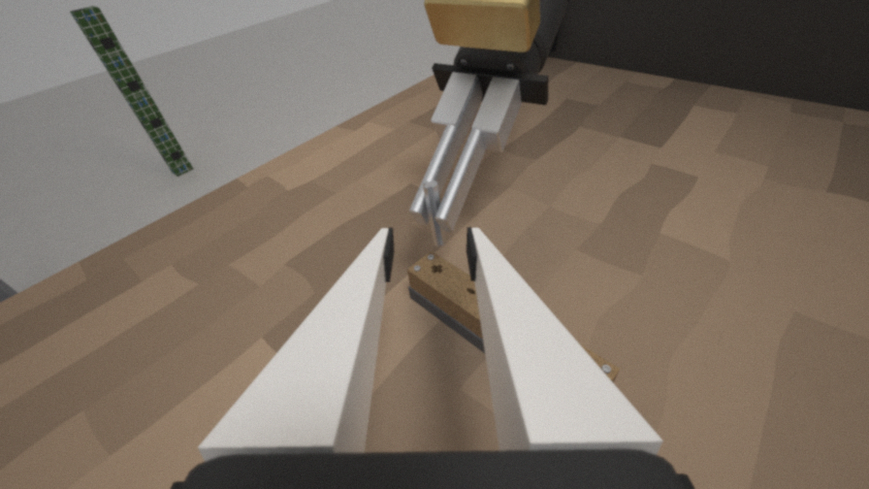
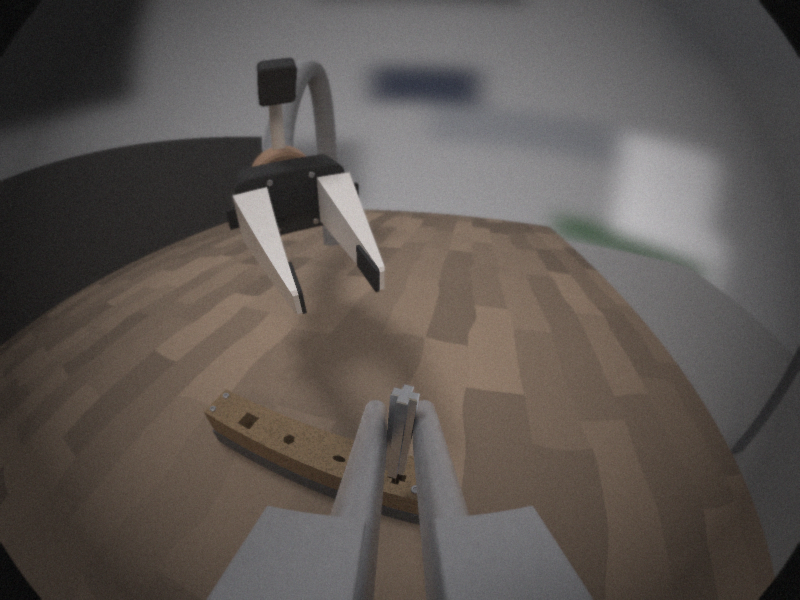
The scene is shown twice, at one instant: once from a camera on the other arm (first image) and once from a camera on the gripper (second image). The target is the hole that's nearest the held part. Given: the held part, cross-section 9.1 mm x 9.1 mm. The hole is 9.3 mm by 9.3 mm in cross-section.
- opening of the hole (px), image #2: (397, 476)
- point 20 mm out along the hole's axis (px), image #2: (397, 457)
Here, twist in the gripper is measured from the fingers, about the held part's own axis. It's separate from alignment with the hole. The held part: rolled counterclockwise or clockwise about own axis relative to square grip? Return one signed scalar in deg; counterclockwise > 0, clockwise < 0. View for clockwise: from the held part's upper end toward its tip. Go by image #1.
-16.4
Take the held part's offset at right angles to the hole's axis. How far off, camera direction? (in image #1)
6 mm too far from the camera.
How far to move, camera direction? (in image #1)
6 mm toward the camera.
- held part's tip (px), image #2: (394, 469)
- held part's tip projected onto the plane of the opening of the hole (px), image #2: (394, 488)
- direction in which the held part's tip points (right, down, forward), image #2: [-0.08, 0.89, 0.45]
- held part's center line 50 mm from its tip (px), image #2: (405, 394)
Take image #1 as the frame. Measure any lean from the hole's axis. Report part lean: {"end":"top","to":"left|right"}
{"end":"top","to":"left"}
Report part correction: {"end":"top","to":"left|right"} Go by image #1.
{"end":"top","to":"right"}
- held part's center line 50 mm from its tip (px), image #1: (429, 184)
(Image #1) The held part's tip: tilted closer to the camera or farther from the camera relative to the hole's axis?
closer
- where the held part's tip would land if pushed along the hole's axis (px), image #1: (442, 262)
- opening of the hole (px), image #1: (436, 268)
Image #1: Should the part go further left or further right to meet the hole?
left
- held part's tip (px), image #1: (440, 243)
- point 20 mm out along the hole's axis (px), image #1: (434, 249)
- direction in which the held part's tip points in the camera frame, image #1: [0.14, 0.74, 0.66]
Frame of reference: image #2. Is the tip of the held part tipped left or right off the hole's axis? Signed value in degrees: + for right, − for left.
-3.8
